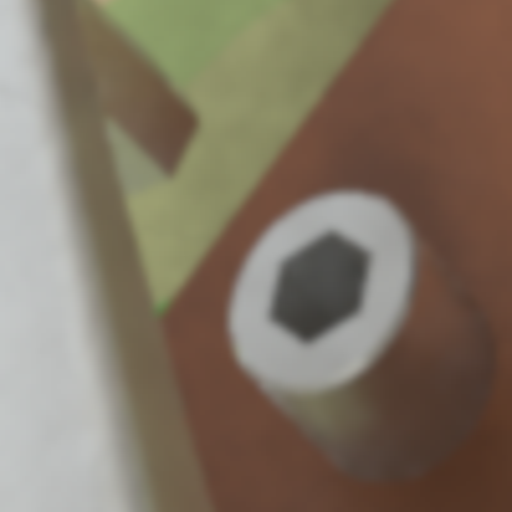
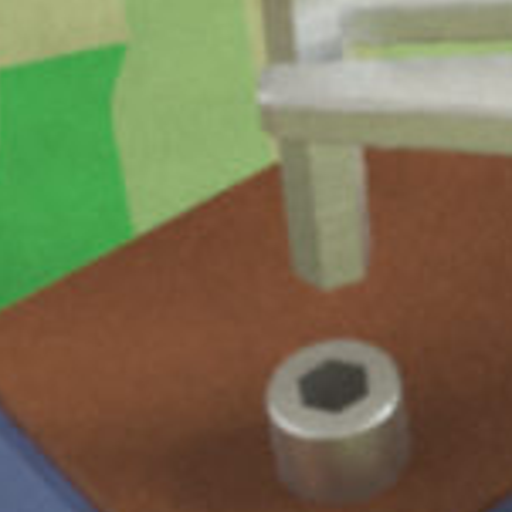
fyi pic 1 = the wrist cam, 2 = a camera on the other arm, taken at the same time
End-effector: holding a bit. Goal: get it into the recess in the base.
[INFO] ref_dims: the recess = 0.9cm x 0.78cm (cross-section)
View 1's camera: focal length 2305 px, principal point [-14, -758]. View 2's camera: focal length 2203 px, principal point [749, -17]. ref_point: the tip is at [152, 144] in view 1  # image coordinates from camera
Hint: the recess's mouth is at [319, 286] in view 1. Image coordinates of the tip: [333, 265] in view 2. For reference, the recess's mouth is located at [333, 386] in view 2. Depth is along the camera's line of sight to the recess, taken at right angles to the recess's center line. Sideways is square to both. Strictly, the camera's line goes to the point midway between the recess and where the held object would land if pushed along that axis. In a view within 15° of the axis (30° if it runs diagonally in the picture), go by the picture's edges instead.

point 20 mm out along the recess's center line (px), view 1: [167, 114]
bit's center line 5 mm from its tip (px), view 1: [109, 102]
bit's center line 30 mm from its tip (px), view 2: [310, 54]
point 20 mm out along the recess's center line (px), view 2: [315, 258]
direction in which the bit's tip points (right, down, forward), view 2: [-0.04, 0.79, 0.62]
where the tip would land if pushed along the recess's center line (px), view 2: [351, 393]
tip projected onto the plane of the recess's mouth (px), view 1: [307, 317]

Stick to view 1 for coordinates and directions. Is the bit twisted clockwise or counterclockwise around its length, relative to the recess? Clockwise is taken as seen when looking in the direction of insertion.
clockwise

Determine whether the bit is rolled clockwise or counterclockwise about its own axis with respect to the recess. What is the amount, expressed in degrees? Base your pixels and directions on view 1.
clockwise, 18 degrees

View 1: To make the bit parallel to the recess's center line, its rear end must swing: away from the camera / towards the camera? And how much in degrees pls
0 degrees

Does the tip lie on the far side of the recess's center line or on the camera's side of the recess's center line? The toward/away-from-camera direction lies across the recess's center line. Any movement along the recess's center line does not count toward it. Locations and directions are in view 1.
camera's side

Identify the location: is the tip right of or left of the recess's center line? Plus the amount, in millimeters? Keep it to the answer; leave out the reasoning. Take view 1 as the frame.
left, 2.1 mm

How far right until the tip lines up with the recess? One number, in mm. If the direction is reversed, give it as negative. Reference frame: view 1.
+2.1

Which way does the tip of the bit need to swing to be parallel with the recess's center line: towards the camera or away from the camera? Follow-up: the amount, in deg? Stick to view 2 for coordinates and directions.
towards, 2 degrees

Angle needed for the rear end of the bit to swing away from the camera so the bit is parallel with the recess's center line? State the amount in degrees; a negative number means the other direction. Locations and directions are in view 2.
+2
